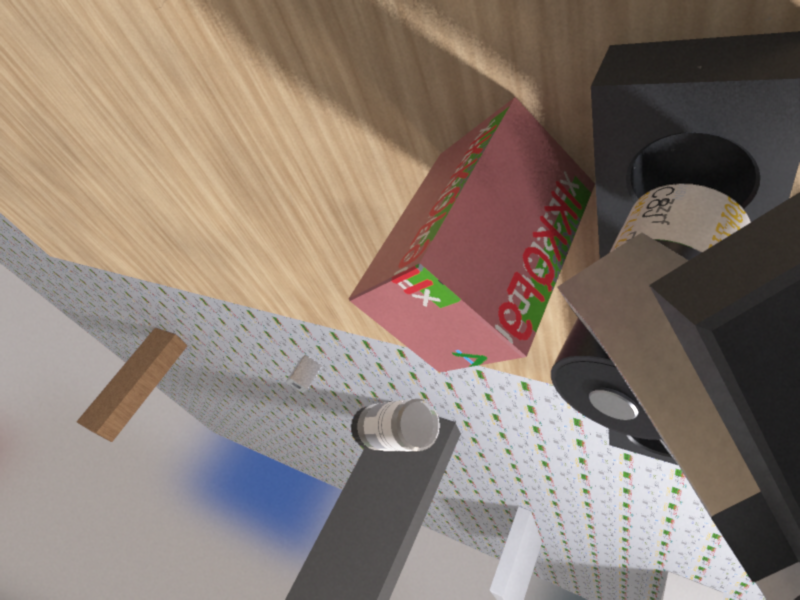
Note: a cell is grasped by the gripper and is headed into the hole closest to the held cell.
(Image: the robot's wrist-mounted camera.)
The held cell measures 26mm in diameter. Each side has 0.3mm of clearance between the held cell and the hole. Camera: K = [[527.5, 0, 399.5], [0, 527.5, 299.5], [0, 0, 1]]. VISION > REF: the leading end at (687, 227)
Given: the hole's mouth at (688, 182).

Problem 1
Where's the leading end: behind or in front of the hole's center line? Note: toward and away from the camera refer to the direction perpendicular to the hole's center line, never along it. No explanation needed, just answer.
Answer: behind

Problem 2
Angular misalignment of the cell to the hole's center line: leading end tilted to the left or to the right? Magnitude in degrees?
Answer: 6 deg right

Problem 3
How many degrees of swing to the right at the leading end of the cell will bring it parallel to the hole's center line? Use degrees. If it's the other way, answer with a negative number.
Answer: -6

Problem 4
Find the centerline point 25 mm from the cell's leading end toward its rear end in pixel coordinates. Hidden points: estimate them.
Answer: (654, 305)

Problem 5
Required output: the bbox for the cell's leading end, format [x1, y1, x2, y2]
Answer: [630, 183, 752, 267]

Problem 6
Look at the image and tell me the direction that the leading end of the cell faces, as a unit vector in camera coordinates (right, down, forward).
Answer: [0.52, -0.73, 0.45]

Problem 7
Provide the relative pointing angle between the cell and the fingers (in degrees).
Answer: 47

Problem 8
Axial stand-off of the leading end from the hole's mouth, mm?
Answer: 10 mm

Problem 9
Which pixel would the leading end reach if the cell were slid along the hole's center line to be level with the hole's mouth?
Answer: (694, 198)
